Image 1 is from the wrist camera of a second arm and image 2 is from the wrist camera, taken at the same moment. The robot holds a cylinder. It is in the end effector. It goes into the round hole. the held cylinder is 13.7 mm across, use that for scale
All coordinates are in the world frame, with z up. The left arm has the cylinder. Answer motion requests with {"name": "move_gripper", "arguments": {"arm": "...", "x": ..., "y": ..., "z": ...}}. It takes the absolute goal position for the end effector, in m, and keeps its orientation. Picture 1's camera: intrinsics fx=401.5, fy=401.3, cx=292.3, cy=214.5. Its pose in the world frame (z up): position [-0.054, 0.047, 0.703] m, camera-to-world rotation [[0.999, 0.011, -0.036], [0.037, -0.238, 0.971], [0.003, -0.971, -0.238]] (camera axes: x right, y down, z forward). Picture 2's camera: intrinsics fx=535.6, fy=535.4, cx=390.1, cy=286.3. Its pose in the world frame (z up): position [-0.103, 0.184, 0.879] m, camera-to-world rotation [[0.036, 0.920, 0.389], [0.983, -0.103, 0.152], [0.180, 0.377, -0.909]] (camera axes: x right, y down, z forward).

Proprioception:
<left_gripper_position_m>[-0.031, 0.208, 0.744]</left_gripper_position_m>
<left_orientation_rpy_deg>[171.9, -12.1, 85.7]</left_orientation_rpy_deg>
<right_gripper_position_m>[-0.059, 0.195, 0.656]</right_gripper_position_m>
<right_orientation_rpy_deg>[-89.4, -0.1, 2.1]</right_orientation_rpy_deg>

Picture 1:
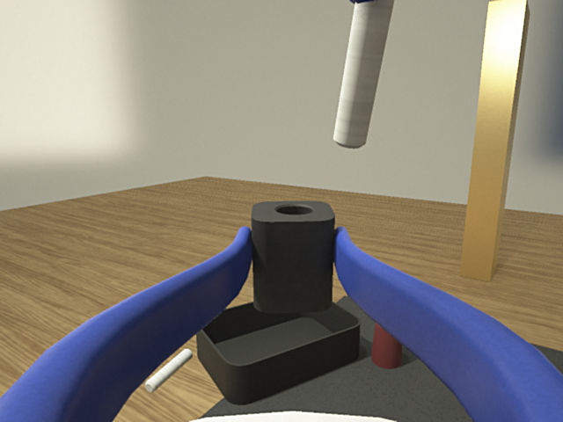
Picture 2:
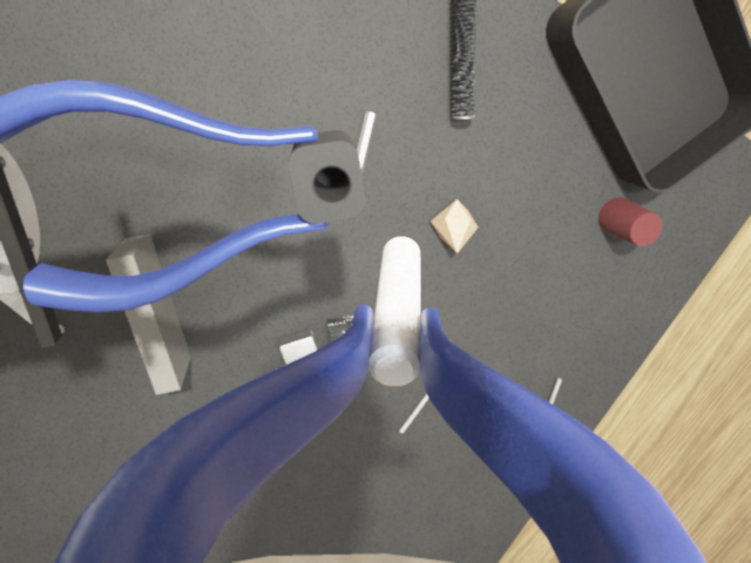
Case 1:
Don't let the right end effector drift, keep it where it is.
{"name": "move_gripper", "arguments": {"arm": "right", "x": -0.059, "y": 0.195, "z": 0.656}}

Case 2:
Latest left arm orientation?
[171.9, -12.1, 85.7]
